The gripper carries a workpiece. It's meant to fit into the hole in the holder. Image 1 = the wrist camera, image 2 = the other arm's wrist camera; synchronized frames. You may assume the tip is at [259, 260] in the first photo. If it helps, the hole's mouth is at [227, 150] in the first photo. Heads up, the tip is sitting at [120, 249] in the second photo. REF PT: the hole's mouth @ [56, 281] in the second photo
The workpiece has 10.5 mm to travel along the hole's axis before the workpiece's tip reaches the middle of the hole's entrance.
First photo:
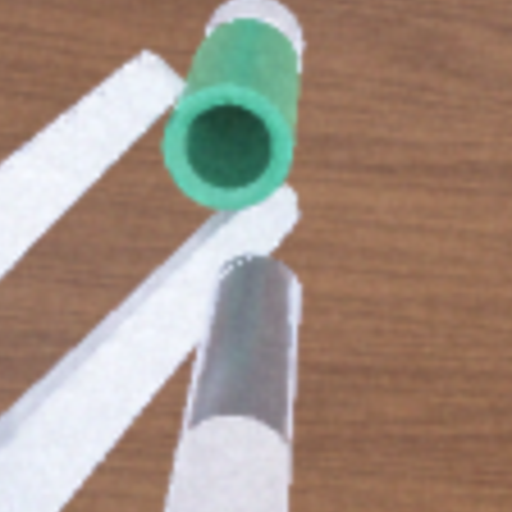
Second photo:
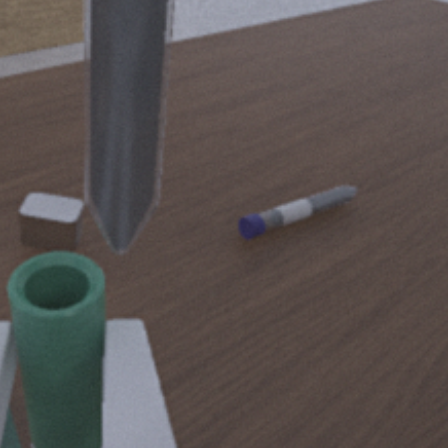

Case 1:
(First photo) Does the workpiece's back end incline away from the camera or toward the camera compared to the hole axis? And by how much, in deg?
3.0 deg away
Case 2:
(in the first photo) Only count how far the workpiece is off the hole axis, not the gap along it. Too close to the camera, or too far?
Too far.
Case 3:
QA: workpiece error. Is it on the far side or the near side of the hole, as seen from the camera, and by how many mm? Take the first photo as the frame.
Far side, 10.0 mm
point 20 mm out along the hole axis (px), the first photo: [215, 201]
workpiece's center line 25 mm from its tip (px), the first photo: [246, 357]
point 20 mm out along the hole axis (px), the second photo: [47, 183]
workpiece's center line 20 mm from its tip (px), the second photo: [124, 138]
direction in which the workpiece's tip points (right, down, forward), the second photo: [-0.02, 0.80, 0.60]
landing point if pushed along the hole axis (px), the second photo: [120, 298]
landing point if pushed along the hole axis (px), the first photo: [263, 231]
